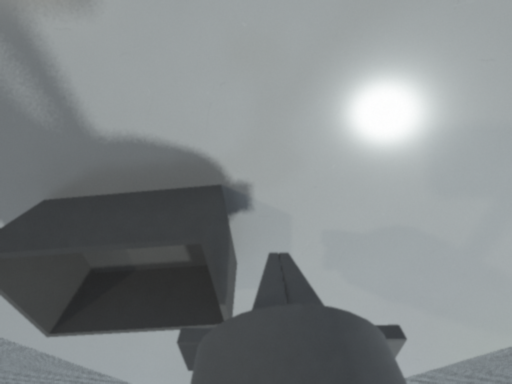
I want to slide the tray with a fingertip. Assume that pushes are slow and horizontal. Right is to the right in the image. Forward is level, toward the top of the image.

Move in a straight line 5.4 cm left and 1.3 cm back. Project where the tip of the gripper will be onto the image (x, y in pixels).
(190, 274)

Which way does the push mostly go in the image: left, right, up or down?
left

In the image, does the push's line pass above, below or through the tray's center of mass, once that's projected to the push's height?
Through it

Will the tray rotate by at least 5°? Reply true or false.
false
